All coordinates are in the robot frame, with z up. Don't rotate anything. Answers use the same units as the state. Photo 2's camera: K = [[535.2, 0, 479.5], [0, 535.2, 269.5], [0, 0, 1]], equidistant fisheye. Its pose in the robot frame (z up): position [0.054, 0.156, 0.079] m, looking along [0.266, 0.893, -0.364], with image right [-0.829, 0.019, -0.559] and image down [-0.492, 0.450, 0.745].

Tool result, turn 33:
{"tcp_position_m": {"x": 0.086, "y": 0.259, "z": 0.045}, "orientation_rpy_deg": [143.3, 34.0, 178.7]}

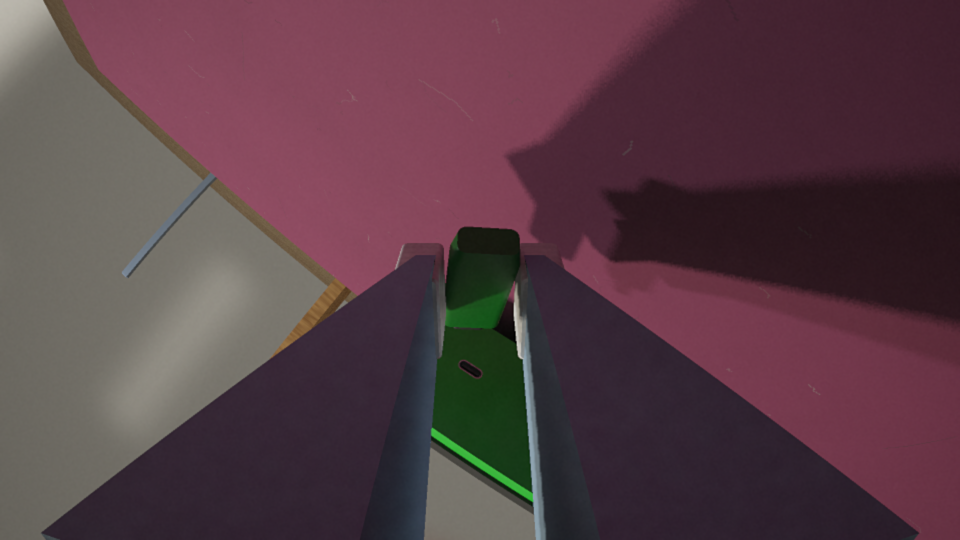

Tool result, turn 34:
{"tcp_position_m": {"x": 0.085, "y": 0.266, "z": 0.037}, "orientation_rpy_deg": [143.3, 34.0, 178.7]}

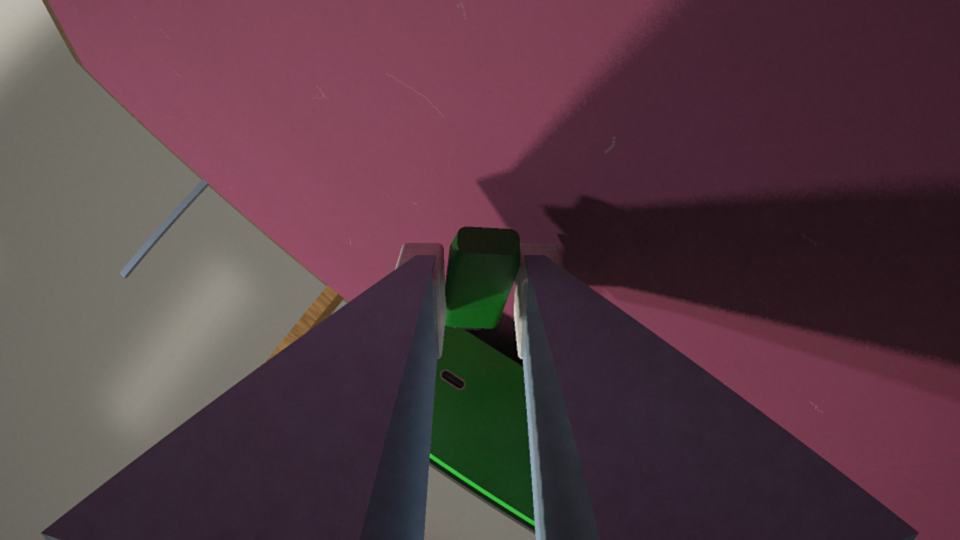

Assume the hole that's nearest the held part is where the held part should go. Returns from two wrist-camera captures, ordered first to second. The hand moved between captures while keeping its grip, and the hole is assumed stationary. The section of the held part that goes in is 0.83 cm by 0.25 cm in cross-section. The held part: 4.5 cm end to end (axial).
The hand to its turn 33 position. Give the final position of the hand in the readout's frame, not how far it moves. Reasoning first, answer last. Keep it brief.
Now at {"x": 0.085, "y": 0.266, "z": 0.037}
Move by {"x": 0.001, "y": -0.007, "z": 0.008}
x: 0.085 + 0.001 = 0.086
y: 0.266 - 0.007 = 0.259
z: 0.037 + 0.008 = 0.045
Answer: {"x": 0.086, "y": 0.259, "z": 0.045}
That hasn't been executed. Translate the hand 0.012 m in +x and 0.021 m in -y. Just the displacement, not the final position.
{"x": 0.012, "y": -0.021, "z": 0.000}
